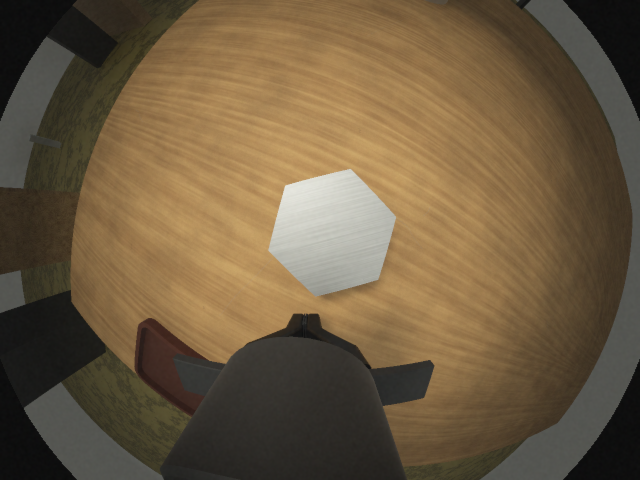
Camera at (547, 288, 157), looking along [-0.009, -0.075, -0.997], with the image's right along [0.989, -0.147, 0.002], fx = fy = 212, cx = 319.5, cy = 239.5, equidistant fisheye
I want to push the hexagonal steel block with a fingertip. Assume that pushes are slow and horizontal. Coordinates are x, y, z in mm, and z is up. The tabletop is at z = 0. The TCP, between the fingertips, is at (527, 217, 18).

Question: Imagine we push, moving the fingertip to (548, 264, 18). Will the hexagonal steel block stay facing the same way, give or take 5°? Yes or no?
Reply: Yes

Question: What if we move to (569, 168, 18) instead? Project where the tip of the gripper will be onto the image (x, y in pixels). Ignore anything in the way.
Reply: (367, 369)

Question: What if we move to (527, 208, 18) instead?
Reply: (308, 337)

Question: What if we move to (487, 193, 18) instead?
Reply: (261, 357)
